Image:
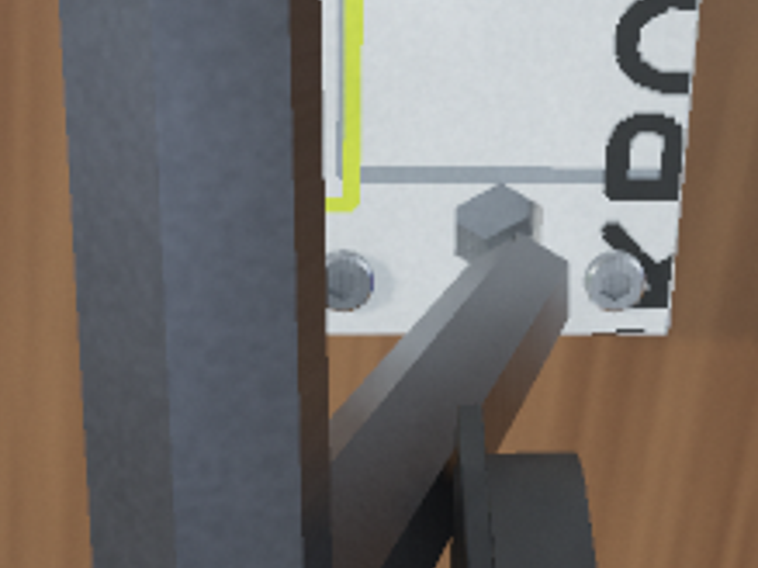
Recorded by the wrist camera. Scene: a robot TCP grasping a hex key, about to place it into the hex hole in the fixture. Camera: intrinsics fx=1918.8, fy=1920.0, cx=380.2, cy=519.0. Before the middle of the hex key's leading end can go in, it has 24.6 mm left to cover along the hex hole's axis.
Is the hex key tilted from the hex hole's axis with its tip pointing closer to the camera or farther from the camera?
Farther

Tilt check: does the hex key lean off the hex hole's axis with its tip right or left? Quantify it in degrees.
10° right

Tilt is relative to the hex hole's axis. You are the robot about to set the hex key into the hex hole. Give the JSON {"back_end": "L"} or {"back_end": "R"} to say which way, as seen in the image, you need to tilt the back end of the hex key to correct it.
{"back_end": "R"}

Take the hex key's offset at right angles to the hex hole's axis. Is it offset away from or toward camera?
Toward

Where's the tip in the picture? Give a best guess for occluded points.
(521, 287)

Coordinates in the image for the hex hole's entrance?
(498, 231)

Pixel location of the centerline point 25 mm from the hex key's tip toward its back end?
(470, 359)

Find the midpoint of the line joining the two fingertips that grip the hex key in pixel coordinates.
(357, 487)

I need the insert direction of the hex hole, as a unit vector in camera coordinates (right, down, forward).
[-0.05, -0.47, 0.88]

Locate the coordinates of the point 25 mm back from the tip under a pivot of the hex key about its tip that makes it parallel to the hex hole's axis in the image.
(564, 428)

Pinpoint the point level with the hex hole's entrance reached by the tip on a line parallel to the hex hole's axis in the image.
(490, 185)
